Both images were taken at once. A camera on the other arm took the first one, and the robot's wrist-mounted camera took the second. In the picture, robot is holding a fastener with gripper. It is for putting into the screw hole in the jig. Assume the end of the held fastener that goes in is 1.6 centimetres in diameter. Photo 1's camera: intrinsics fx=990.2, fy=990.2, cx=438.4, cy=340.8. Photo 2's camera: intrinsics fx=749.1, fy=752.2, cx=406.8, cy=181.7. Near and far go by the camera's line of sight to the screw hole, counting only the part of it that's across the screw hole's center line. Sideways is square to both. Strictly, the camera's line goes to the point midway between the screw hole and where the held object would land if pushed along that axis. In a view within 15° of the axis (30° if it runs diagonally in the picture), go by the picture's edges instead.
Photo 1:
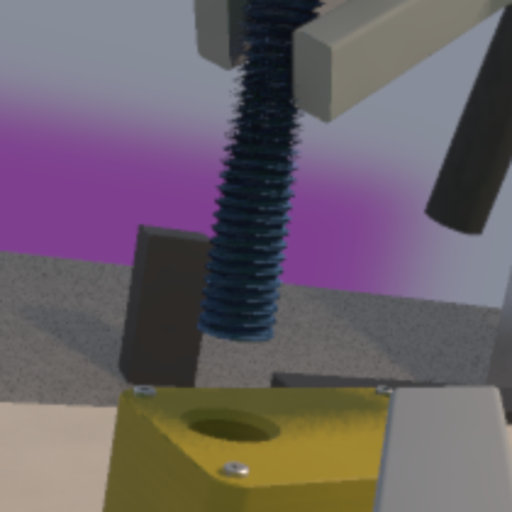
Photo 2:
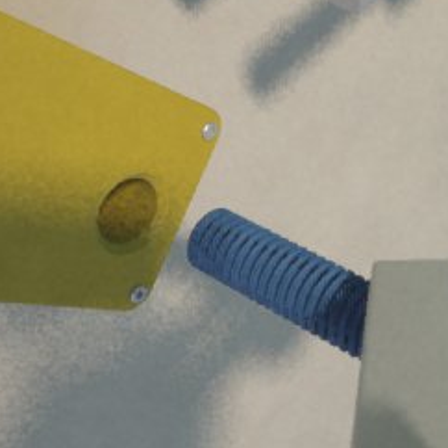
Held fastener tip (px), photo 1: [235, 333]
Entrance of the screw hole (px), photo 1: [231, 424]
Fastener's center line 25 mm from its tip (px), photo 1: [253, 212]
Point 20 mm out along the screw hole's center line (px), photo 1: [246, 334]
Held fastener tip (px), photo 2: [210, 237]
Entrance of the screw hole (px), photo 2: [133, 214]
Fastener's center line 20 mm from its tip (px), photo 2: [274, 271]
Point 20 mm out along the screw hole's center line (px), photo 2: [190, 245]
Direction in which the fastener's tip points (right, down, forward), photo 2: [-0.83, -0.35, 0.43]
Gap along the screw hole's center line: 21.0 mm
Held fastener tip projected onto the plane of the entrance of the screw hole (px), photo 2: [151, 206]
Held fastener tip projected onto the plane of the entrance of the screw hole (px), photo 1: [219, 429]
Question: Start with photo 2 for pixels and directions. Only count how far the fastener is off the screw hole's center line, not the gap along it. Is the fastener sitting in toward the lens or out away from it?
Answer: out
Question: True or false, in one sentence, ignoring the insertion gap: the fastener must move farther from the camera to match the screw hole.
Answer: False, it must not move farther from the camera.
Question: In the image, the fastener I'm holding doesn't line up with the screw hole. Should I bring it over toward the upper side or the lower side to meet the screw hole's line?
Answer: lower
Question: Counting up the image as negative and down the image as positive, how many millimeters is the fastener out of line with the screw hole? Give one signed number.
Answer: -3.7 mm
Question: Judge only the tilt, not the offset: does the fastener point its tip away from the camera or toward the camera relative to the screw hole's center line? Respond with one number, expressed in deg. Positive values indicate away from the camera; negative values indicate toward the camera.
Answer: -1
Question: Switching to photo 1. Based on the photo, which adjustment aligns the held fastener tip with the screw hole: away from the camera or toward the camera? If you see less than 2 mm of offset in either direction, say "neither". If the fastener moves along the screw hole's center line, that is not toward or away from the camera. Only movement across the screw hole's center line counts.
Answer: Away
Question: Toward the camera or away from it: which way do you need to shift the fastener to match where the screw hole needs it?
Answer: Away
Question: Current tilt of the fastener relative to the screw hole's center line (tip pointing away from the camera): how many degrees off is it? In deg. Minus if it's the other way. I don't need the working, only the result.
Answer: 1
